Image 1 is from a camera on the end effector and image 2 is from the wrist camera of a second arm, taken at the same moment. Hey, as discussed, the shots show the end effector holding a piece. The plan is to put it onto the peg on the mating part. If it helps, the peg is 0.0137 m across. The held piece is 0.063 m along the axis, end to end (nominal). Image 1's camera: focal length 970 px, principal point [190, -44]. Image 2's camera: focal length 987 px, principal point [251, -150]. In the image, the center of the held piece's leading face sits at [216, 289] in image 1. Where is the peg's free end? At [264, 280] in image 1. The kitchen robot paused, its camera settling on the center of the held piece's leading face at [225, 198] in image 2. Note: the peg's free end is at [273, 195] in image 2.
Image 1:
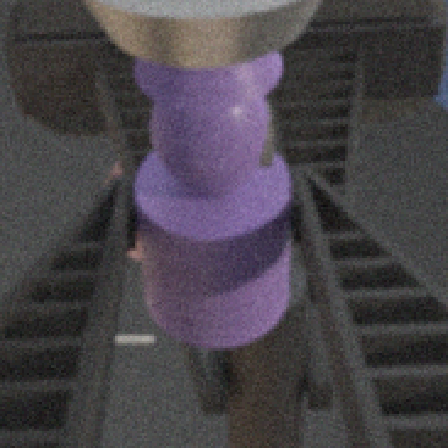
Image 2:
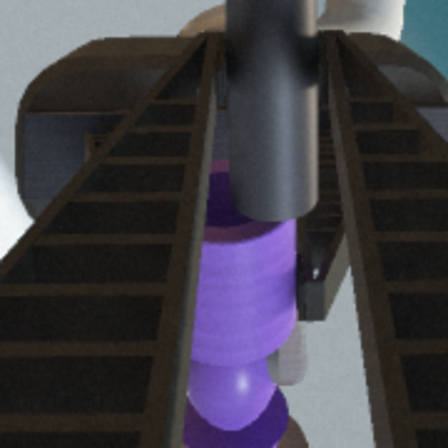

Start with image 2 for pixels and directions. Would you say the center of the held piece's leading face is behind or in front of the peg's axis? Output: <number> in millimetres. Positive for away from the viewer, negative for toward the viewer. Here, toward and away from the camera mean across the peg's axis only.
+5.0

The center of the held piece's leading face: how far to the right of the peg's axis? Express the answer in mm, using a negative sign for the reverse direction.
-7.8

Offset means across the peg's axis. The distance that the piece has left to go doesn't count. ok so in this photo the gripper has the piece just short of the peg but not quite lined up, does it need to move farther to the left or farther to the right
farther to the right
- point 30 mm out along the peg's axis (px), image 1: [263, 135]
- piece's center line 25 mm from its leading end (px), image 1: [211, 168]
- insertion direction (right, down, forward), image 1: [0.04, 0.88, 0.47]
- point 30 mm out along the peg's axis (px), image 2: [276, 355]
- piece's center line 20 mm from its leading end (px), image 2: [228, 301]
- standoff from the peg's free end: 3.7 mm
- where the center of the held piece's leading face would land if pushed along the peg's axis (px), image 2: [224, 178]
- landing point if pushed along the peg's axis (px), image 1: [217, 305]

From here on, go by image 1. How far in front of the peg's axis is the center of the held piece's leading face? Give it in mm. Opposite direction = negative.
+5.2

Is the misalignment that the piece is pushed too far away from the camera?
No
